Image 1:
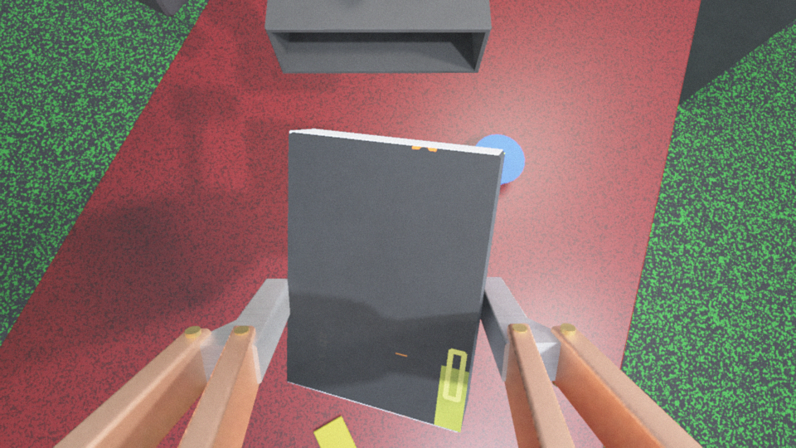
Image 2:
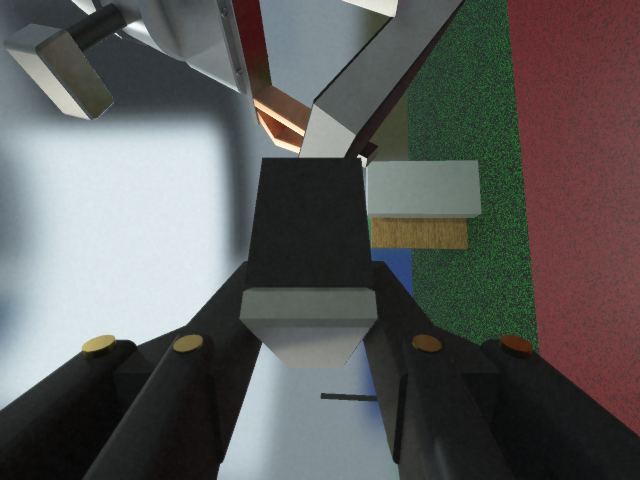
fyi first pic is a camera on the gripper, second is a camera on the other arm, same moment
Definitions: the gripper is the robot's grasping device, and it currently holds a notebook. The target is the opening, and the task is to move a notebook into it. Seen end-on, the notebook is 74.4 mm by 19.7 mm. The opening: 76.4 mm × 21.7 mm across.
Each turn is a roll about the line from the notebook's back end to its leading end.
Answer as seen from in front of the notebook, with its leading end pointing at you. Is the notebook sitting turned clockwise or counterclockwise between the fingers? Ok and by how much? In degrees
18° clockwise
